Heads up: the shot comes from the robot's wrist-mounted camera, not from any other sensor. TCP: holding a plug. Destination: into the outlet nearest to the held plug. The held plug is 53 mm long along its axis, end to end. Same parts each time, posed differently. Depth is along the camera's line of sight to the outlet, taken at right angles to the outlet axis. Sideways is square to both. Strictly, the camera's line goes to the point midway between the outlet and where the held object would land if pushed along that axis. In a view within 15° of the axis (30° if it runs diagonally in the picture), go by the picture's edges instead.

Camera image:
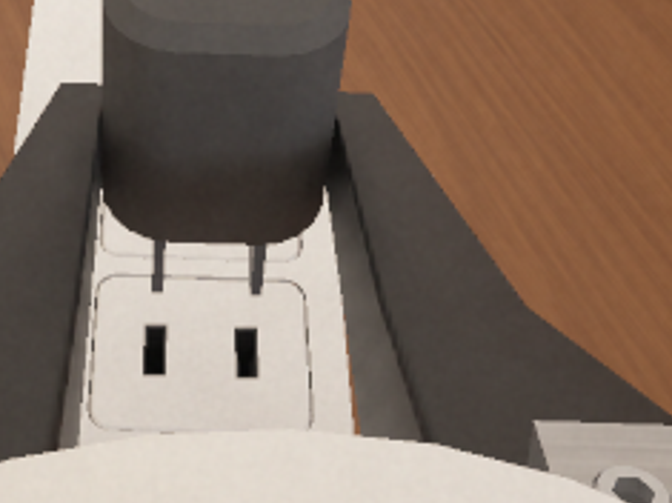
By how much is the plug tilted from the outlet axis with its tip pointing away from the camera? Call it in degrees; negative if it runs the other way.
0
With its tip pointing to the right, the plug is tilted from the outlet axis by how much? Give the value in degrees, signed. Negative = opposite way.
0
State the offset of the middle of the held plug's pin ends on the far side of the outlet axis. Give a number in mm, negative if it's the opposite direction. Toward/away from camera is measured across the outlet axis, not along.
0.0
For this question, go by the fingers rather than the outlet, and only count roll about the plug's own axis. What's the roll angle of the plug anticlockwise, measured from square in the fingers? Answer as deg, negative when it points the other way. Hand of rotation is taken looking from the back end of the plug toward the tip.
0
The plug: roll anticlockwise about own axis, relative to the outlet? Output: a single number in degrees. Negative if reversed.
0
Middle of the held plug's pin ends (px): (206, 275)
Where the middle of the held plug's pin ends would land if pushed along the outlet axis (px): (200, 351)

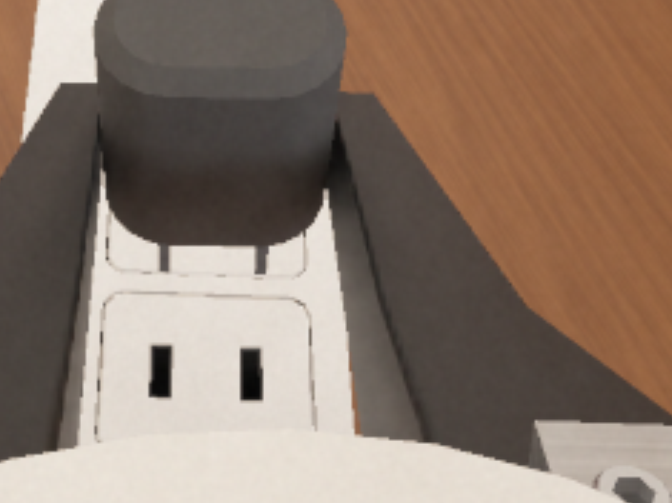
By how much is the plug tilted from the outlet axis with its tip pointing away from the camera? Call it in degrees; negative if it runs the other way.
4
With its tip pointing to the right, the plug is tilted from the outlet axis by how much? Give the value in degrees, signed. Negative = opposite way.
2
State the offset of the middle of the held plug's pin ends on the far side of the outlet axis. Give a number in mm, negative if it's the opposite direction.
6.0
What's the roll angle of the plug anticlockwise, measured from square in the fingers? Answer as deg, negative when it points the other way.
0
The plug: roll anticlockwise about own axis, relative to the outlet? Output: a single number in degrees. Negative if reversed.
0
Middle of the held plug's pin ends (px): (212, 252)
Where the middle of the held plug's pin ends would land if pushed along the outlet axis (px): (204, 332)

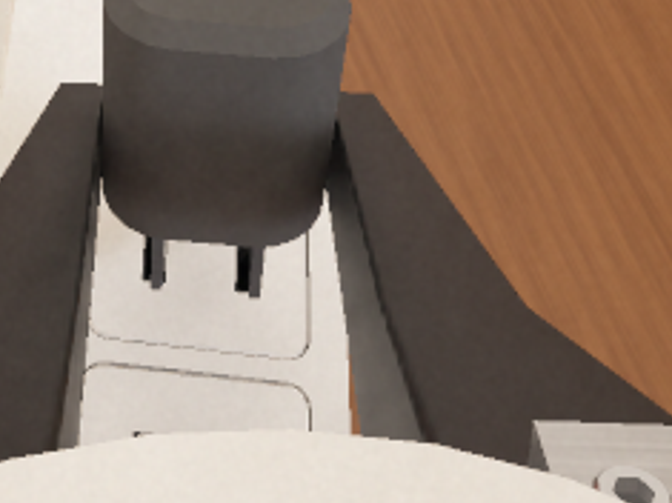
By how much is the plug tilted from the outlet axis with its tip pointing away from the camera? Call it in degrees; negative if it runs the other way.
-9
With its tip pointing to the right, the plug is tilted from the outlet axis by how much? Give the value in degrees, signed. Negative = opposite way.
16
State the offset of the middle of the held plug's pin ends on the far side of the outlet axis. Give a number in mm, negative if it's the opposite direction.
-3.3
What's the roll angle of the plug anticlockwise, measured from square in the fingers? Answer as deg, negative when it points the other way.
-4
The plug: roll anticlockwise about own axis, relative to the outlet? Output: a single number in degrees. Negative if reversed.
-4
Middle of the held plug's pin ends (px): (206, 275)
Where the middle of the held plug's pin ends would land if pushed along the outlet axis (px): (199, 285)

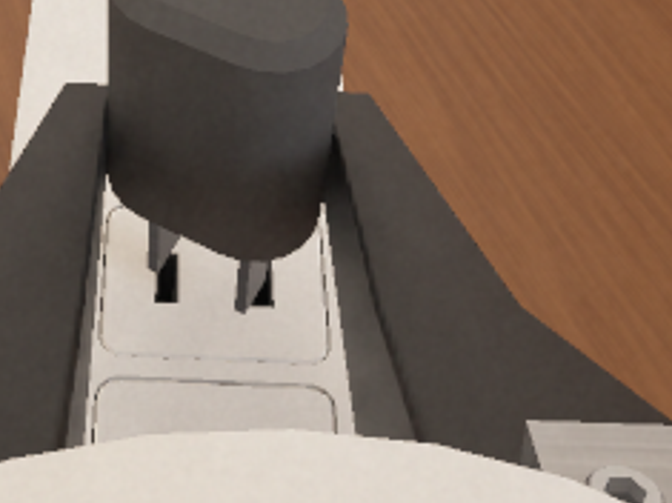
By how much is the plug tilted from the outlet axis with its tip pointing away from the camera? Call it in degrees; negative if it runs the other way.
1
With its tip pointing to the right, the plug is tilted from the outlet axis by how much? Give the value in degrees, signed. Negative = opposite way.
1
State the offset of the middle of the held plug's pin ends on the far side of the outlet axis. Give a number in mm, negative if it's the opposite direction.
-3.0
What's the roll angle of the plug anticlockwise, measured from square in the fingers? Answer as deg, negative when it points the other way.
-27
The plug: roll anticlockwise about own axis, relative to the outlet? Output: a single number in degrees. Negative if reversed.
-27
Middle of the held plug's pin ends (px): (206, 275)
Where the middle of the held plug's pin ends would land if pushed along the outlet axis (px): (204, 297)

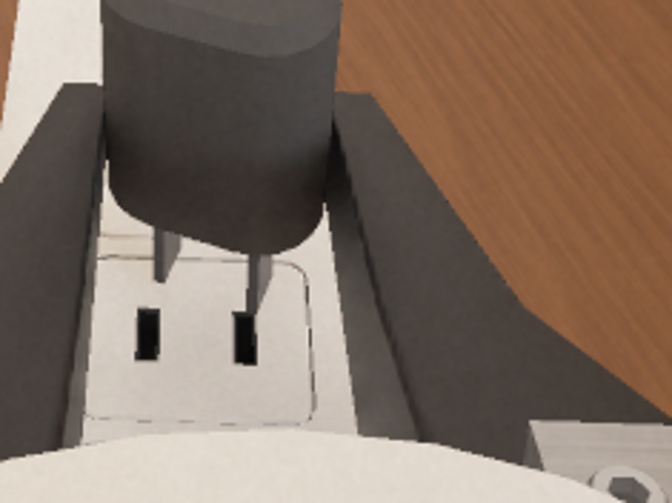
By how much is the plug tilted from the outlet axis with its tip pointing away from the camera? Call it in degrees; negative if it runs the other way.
-2
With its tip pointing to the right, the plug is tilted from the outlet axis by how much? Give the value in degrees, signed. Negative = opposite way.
2
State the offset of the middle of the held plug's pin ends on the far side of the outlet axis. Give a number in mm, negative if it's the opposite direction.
4.2
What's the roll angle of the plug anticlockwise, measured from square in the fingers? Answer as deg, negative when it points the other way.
-21
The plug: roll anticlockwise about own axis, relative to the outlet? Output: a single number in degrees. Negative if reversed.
-21
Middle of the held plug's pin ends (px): (213, 280)
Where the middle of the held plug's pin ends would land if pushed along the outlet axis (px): (210, 309)
